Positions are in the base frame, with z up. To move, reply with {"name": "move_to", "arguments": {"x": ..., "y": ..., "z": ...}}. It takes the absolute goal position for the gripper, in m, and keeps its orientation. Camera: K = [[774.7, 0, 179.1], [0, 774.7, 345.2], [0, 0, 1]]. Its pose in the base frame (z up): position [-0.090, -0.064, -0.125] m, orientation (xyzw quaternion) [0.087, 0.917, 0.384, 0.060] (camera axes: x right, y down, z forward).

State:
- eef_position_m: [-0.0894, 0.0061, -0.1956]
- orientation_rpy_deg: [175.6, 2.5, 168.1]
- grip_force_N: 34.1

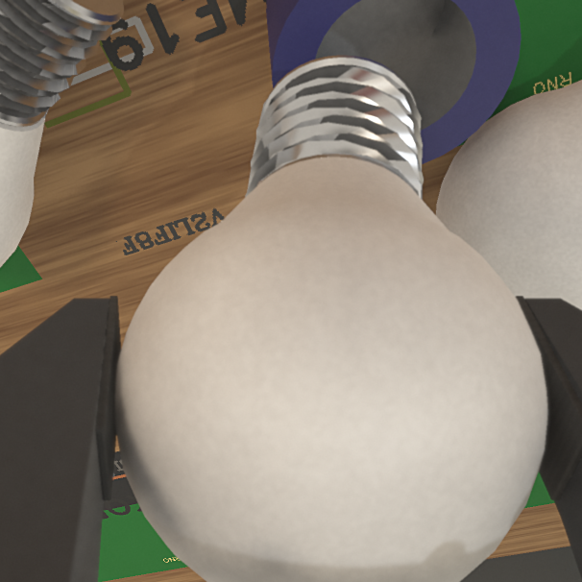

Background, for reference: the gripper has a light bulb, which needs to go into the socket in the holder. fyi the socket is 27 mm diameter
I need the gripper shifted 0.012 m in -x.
{"name": "move_to", "arguments": {"x": -0.1014, "y": 0.0061, "z": -0.1956}}
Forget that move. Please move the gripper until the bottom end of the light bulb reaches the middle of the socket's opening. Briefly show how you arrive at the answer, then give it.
Now at [-0.0894, 0.0061, -0.1956]
Move by [-0.0104, -0.0019, -0.0112]
x: -0.0894 - 0.0104 = -0.0998
y: 0.0061 - 0.0019 = 0.0042
z: -0.1956 - 0.0112 = -0.2068
Answer: {"name": "move_to", "arguments": {"x": -0.0998, "y": 0.0042, "z": -0.2068}}
